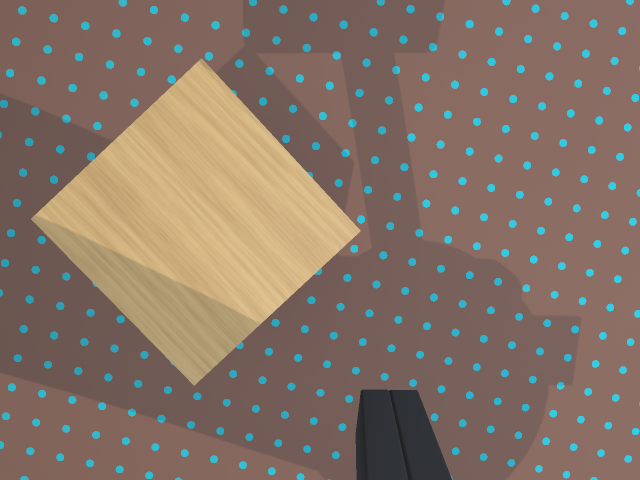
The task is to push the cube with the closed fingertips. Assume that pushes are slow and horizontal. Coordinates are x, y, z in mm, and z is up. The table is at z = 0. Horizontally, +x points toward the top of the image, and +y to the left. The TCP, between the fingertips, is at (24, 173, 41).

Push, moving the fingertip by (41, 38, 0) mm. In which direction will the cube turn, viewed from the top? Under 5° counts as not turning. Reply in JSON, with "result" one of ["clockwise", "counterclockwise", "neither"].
{"result": "neither"}

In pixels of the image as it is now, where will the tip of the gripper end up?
(235, 252)
